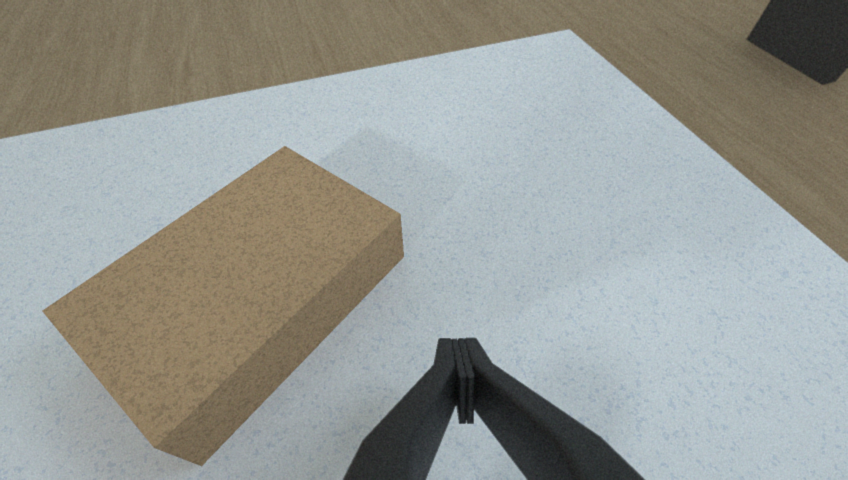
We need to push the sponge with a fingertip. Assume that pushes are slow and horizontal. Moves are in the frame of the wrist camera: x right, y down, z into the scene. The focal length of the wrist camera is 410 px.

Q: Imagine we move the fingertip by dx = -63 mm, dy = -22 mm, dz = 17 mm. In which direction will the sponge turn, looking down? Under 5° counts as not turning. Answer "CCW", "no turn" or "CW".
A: no turn

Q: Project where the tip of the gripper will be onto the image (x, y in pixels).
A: (281, 283)

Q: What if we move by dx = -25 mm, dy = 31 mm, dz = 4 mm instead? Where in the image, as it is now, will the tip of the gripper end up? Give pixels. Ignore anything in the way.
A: (382, 447)

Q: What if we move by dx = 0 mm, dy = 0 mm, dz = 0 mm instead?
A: (457, 358)
